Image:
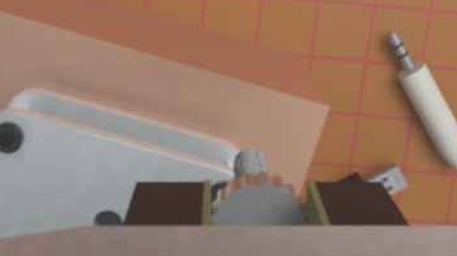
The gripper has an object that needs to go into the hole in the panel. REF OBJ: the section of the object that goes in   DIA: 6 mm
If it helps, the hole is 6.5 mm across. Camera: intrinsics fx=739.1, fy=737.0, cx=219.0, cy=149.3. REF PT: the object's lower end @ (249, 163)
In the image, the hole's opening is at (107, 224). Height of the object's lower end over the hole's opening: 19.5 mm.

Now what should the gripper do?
Shift the object 26.1 mm left and 24.6 mm to the far side. Then push it straight in.
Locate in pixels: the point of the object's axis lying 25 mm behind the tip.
(256, 213)
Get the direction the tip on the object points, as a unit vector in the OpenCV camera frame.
[-0.01, -0.28, 0.96]
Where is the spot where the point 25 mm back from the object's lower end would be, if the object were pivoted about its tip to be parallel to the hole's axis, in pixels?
(257, 215)
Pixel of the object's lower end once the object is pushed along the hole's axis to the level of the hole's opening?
(245, 133)
